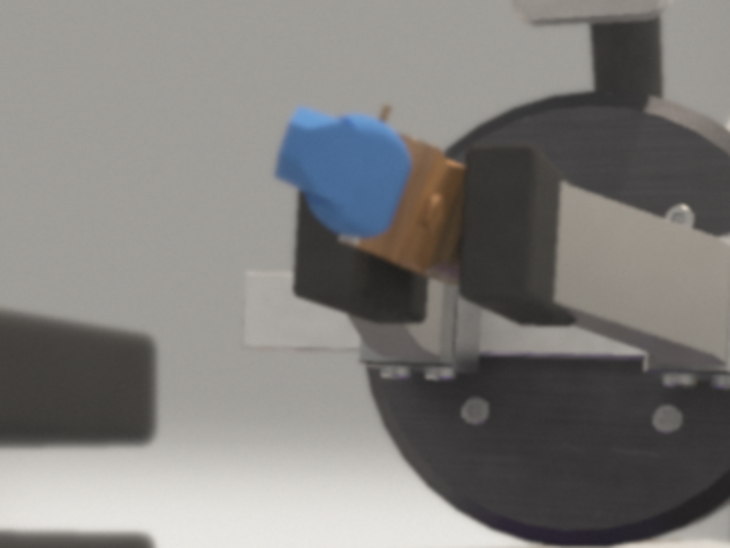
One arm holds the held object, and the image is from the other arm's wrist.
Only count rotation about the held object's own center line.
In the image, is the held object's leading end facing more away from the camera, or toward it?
toward

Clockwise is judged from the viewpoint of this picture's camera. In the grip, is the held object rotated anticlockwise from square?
no

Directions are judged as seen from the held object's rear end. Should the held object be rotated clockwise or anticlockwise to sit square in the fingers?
clockwise

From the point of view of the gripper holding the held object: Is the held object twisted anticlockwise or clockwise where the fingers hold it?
anticlockwise

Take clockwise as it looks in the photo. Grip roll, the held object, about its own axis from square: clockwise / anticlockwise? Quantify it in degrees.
19° clockwise
